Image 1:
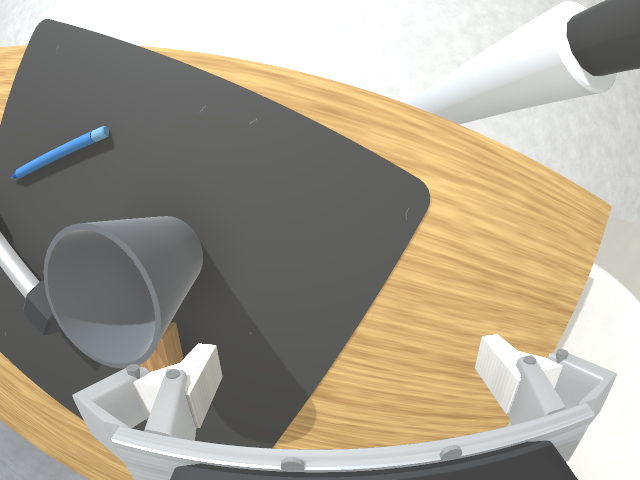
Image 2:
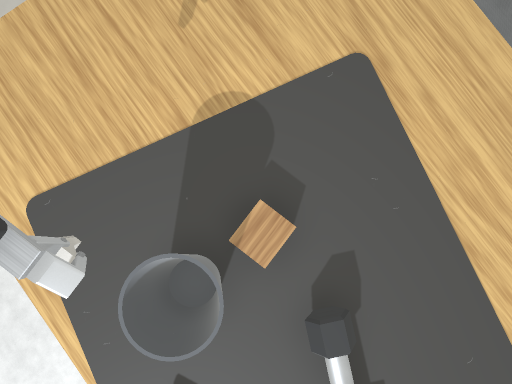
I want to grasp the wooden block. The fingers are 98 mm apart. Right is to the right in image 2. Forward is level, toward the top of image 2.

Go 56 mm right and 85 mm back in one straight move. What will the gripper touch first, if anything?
Nothing
